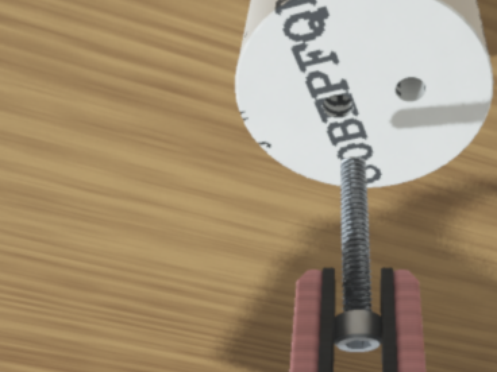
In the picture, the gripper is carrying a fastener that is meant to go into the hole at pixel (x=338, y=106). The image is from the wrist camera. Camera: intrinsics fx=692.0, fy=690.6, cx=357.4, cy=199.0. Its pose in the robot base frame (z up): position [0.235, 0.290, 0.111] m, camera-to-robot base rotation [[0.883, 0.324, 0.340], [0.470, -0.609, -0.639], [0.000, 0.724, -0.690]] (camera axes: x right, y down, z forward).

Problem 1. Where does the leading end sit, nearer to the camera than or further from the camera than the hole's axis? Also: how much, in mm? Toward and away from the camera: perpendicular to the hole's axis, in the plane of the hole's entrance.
4.8 mm further
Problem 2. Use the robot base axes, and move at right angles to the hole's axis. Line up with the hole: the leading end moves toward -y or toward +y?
+y
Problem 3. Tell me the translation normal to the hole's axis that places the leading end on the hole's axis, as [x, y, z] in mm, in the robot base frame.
[-4.3, 3.2, 0.0]
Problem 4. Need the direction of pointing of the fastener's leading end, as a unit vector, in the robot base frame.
[-0.12, 0.18, -0.98]
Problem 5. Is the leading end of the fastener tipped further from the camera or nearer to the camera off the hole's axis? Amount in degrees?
12 deg nearer
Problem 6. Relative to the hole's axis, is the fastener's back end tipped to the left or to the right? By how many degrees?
2 deg right
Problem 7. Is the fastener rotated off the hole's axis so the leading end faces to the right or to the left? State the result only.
left
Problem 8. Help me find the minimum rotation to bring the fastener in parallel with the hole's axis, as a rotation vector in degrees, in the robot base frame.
[-10, -7, 0]
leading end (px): (353, 163)
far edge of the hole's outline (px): (338, 118)
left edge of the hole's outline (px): (322, 106)
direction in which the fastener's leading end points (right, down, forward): [-0.03, -0.85, 0.52]
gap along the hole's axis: 7.3 mm
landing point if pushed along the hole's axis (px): (353, 130)
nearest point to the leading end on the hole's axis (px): (337, 138)
